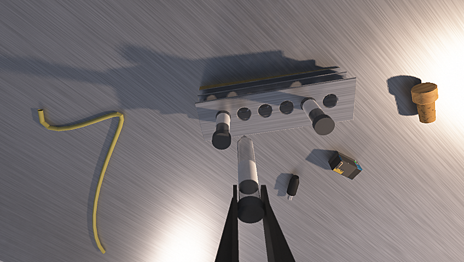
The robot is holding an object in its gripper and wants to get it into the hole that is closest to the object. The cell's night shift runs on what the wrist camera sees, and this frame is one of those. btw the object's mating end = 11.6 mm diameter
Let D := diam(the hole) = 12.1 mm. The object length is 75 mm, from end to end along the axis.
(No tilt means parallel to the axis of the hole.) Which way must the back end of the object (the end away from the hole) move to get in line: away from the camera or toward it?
Toward it
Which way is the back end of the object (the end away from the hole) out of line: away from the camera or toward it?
Away from the camera
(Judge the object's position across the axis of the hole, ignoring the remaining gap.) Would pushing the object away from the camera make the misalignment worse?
Yes
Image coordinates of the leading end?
[244, 136]
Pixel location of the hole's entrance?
[244, 114]
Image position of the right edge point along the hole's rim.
[251, 113]
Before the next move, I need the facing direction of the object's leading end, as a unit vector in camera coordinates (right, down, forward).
[0.00, -0.51, 0.86]
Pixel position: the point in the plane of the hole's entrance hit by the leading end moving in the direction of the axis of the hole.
[242, 120]
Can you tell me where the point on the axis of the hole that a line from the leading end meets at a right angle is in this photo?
[245, 130]
